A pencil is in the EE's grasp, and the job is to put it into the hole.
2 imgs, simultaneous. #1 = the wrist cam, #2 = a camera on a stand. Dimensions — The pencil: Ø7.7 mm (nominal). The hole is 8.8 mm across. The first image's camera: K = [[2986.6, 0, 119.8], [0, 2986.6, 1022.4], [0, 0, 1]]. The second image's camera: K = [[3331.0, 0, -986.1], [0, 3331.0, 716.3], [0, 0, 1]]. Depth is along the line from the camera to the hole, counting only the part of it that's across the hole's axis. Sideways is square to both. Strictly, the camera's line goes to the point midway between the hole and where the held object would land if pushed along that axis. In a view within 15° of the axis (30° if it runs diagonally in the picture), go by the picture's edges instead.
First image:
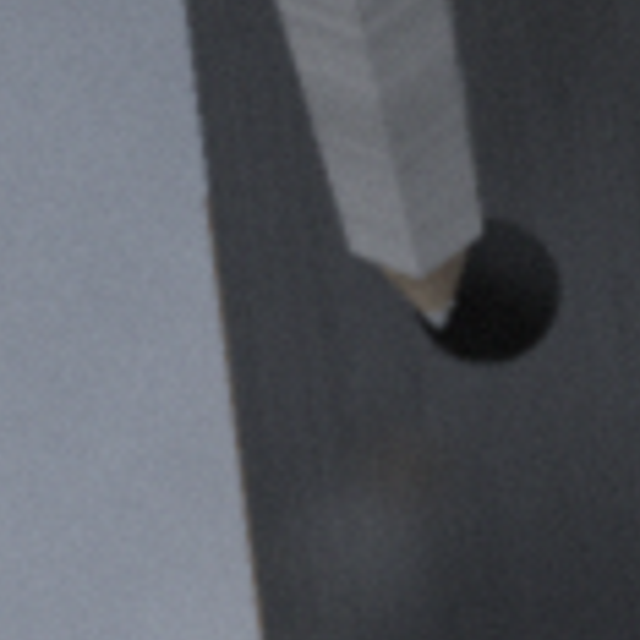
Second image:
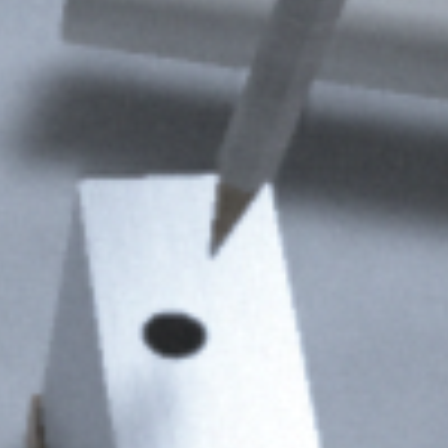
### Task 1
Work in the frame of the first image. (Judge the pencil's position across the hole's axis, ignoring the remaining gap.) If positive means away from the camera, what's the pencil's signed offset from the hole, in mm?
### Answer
-5 mm
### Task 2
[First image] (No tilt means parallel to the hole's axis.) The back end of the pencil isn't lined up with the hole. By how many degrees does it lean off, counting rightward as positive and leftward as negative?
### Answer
-5°
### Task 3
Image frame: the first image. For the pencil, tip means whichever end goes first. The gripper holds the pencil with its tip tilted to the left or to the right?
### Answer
The tip is tilted to the right.
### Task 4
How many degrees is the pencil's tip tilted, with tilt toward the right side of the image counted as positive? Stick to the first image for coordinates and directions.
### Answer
5°
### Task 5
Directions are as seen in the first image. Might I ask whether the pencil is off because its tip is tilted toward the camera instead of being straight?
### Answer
Yes
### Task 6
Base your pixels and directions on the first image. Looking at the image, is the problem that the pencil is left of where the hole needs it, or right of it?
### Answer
It's left of it.
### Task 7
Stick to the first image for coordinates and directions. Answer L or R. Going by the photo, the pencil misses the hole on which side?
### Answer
L
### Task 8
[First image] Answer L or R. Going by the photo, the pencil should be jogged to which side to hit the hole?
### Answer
R
